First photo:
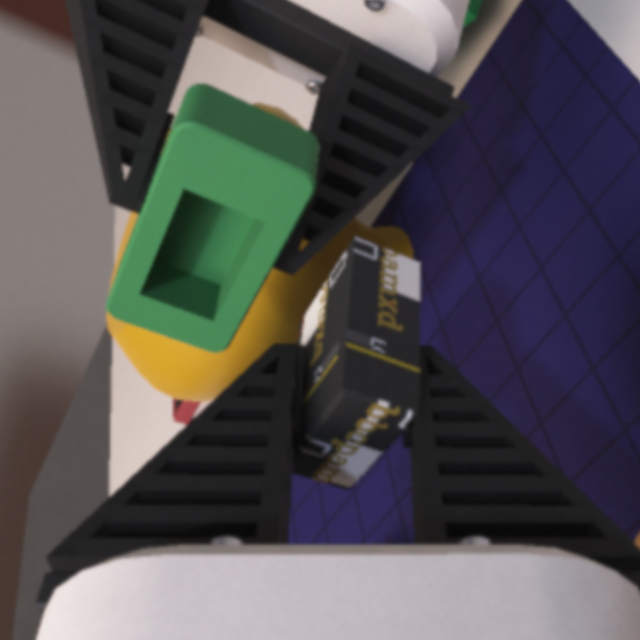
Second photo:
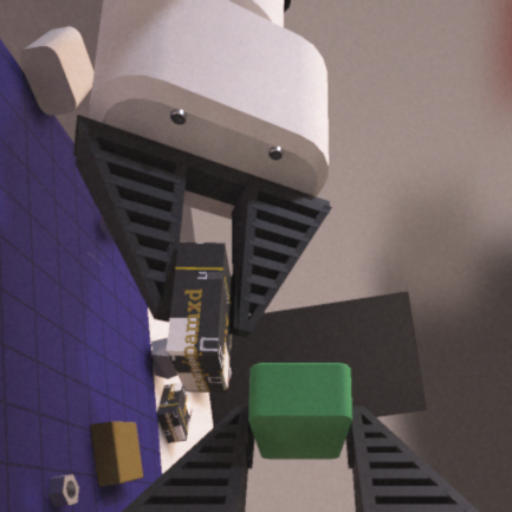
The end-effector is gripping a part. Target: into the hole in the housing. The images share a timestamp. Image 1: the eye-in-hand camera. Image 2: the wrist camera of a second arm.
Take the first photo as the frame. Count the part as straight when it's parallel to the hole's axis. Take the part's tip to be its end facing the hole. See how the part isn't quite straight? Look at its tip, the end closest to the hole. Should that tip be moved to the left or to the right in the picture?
Left
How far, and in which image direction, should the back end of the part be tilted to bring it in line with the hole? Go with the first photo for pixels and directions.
1.7° to the right
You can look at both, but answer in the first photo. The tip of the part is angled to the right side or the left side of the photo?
It is angled to the right side.
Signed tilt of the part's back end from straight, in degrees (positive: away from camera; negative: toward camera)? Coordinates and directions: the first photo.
+3.9°
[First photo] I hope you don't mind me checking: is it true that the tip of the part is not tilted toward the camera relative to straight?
No
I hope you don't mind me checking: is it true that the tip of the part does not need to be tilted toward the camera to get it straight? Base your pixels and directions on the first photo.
Yes
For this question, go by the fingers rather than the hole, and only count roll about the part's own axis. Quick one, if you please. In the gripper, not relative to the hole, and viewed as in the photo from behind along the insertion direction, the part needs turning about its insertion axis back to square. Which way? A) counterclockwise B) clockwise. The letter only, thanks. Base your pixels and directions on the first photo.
A
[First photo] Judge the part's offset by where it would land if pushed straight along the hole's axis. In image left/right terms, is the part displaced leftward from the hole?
No
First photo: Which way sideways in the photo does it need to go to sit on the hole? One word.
left
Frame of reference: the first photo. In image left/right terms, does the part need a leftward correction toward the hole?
Yes
